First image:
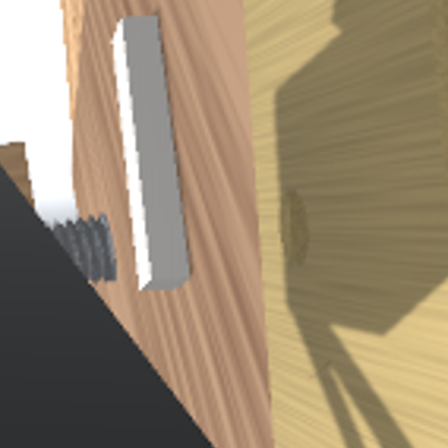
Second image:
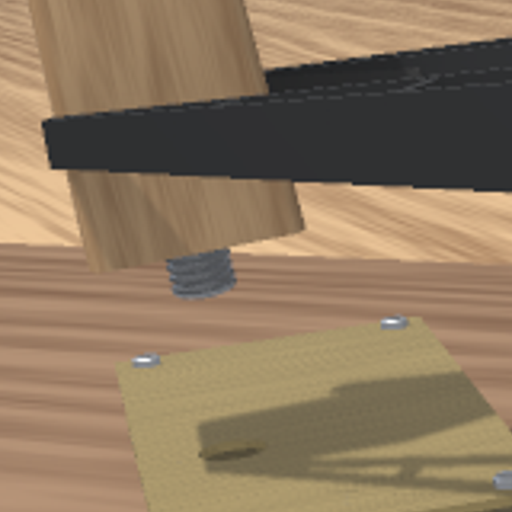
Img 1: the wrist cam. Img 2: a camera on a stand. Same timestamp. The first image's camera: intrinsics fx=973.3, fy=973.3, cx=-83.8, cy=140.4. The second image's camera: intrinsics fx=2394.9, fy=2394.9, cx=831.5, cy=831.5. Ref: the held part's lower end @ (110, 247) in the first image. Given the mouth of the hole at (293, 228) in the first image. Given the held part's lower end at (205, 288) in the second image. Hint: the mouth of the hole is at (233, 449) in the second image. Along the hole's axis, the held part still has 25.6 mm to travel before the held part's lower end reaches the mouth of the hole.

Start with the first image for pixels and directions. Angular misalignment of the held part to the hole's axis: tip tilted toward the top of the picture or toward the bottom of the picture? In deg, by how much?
6° up

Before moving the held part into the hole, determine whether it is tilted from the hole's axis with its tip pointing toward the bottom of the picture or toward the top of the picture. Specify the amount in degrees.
6° up

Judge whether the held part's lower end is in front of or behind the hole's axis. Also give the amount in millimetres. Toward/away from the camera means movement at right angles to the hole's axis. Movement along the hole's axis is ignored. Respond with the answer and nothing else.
0.3 mm in front

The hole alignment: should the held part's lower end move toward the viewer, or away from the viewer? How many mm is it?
0.3 mm away
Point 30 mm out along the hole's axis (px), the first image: (78, 236)
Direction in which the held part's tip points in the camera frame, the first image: [0.99, -0.15, -0.06]
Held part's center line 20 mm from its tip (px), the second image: (172, 157)
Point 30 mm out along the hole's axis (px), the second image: (196, 258)
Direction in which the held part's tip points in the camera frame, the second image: [0.10, 0.84, 0.54]
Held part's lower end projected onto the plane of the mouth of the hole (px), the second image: (237, 452)
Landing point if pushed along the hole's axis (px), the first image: (295, 240)
